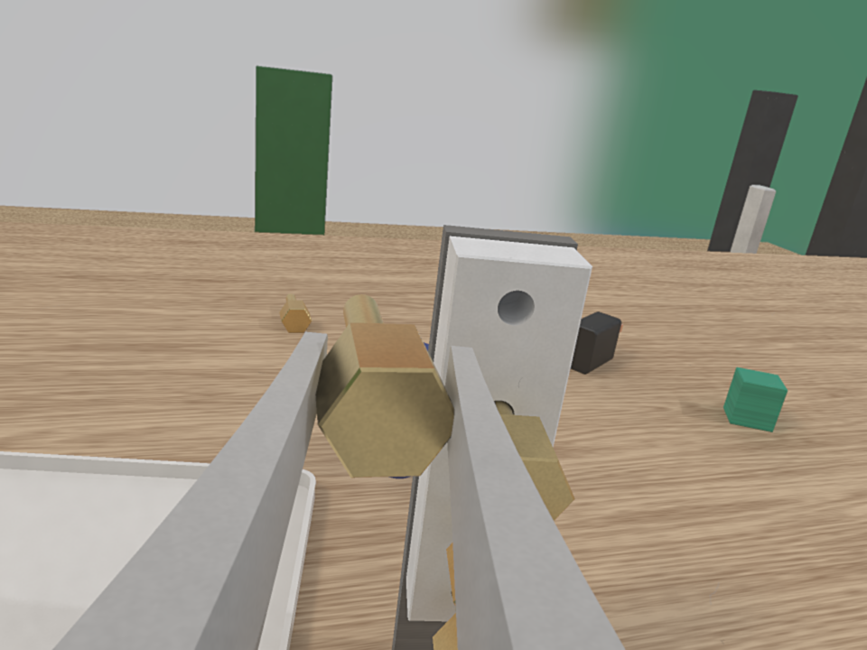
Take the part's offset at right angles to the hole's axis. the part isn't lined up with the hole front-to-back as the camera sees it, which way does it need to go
back, away from the camera

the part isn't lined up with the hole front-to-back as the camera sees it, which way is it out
forward, toward the camera

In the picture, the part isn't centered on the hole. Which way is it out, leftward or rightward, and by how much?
Leftward, 37 mm

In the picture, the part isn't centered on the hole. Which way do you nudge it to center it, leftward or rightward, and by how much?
Rightward, 37 mm

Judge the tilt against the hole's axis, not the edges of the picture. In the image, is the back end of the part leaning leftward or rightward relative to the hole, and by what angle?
Rightward, 7°

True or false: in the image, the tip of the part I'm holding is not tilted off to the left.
False

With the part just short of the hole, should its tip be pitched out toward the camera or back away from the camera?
Back away from the camera
